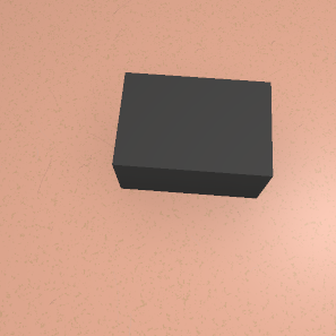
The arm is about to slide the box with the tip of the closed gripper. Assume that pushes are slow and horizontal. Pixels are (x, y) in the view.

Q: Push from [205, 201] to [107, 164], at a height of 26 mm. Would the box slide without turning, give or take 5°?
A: No
